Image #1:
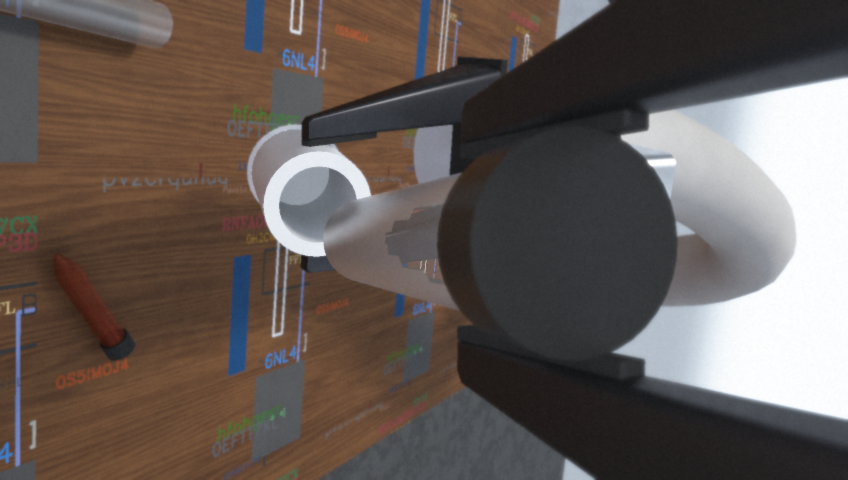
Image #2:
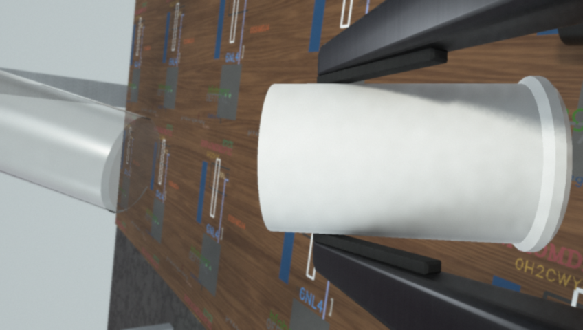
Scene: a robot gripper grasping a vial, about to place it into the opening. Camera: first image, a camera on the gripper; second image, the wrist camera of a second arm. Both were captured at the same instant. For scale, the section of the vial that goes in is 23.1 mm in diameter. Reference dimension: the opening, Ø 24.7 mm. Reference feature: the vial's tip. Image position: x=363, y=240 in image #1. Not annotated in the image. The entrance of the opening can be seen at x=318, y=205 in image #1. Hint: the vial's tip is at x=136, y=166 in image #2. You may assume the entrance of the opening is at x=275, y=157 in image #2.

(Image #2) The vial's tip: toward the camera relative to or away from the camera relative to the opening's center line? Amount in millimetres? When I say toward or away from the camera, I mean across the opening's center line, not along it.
toward, 8 mm
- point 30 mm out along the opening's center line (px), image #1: x=336, y=230
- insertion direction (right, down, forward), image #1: [-0.30, -0.28, 0.91]
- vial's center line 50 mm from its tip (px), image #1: x=416, y=241
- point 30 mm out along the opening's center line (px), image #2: x=155, y=154
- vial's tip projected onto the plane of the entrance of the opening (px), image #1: x=342, y=213
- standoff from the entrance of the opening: 31 mm
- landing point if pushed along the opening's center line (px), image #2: x=267, y=170

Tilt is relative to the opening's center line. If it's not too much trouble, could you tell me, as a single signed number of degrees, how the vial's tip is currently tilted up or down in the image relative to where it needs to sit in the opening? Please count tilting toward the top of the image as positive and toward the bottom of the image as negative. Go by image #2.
-16.0°

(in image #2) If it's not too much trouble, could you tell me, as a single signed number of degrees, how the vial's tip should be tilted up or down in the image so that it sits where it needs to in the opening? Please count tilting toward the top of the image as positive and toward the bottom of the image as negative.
+16.0°
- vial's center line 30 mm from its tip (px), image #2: x=24, y=128

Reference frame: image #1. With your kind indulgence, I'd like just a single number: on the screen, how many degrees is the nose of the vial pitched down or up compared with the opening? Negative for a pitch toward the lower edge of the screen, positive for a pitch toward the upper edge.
-16.0°

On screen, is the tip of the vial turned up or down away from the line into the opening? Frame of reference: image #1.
down

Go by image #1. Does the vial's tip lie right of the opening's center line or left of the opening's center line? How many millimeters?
right, 8 mm
